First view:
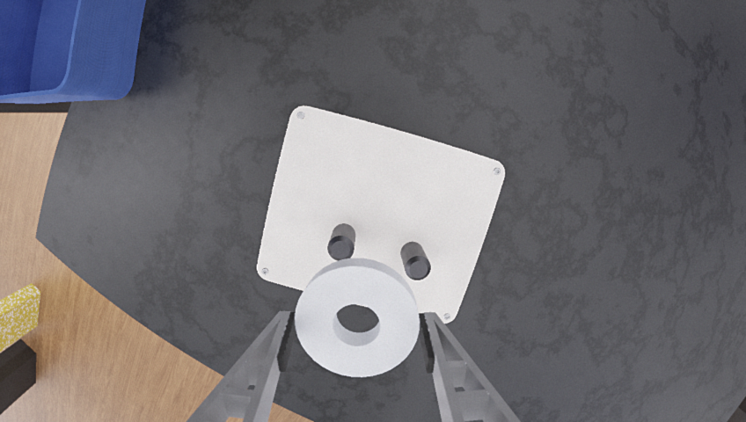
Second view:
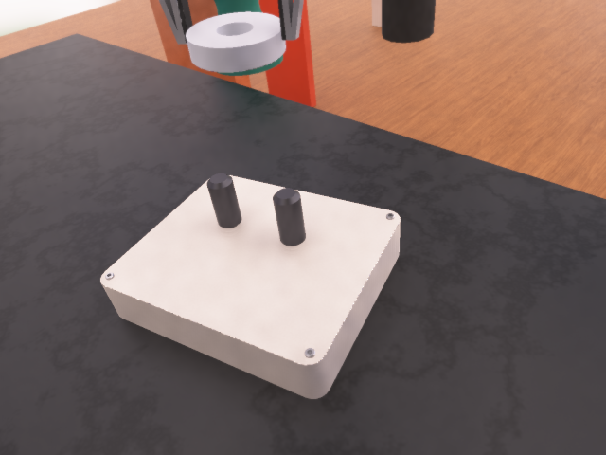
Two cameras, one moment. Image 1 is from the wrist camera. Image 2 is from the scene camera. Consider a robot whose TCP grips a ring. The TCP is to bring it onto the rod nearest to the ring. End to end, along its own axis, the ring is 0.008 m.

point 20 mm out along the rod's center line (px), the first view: (337,264)
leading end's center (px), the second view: (238,52)
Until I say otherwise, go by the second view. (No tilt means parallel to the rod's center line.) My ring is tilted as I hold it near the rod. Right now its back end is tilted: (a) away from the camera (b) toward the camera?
b
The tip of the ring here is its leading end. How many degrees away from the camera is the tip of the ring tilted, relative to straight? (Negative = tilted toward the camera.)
3°
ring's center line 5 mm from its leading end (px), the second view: (236,38)
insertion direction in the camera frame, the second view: [0.11, 0.77, 0.63]
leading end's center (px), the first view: (358,313)
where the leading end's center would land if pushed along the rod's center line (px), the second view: (265,192)
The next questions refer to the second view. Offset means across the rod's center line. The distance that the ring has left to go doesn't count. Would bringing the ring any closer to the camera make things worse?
No
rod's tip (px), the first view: (340,249)
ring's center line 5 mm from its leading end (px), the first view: (357,320)
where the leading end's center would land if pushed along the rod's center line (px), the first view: (361,250)
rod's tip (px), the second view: (285,193)
